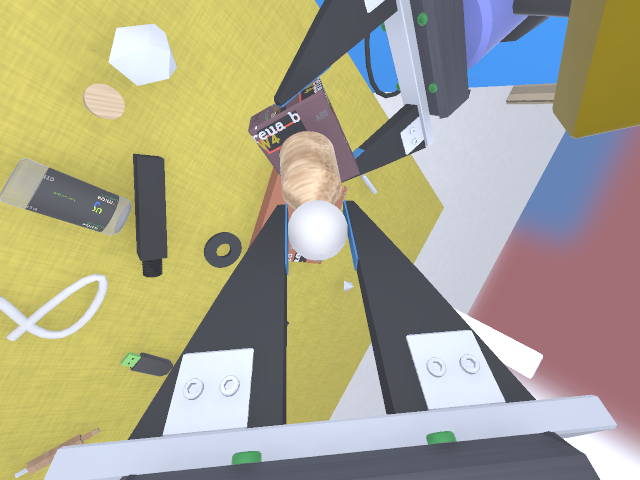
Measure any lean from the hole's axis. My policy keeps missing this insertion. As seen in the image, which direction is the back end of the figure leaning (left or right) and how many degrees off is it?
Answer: Right, 2 degrees
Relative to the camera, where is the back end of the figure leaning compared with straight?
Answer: Away from the camera
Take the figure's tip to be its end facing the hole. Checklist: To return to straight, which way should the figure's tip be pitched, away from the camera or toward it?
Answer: The tip should be pitched 10° away from the camera.
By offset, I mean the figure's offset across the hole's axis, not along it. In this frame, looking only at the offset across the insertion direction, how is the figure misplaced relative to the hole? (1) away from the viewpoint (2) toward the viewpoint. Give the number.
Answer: 2
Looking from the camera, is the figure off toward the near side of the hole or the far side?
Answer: Near side
